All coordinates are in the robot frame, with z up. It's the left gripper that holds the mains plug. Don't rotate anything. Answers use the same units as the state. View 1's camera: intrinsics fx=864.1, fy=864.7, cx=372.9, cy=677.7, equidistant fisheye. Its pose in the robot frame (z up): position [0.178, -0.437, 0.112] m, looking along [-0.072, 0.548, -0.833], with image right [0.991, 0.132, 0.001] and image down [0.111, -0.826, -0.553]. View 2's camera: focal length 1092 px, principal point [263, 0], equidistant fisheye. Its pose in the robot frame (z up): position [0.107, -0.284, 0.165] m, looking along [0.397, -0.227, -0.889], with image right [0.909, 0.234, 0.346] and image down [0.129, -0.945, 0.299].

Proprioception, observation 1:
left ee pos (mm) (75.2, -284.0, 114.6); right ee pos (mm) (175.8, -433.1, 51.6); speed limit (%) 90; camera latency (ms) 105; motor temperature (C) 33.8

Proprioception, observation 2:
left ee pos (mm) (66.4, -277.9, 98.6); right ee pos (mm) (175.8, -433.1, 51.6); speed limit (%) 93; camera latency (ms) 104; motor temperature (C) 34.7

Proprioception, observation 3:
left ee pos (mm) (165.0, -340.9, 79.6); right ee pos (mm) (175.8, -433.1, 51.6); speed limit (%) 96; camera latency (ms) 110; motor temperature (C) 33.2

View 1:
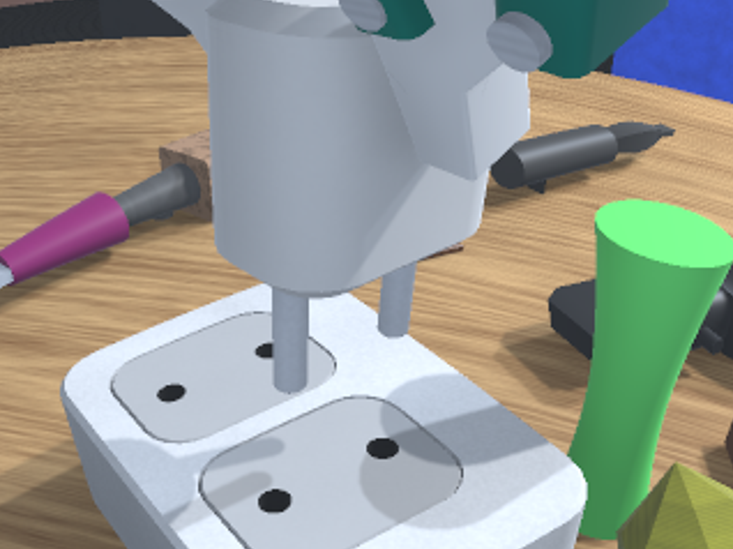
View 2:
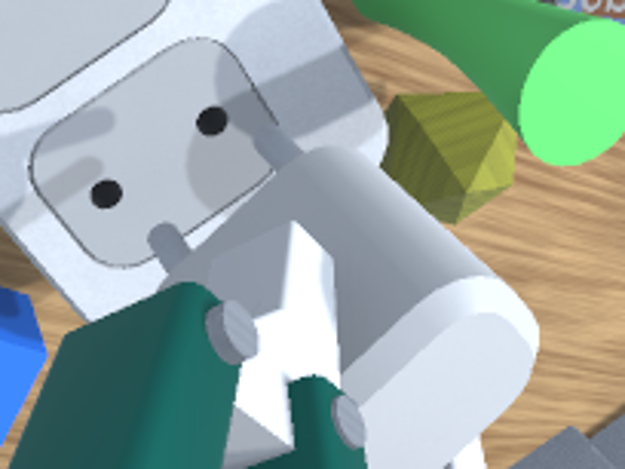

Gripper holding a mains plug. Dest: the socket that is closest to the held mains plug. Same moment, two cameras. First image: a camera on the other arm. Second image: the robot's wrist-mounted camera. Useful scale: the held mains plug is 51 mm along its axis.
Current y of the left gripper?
-340.9

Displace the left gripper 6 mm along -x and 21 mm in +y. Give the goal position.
(159.0, -319.9, 79.6)

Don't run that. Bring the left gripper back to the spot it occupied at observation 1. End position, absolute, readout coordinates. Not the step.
(75.2, -284.0, 114.6)

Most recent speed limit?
96%

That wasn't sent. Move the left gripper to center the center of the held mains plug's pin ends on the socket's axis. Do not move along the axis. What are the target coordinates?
(163.3, -345.3, 79.6)
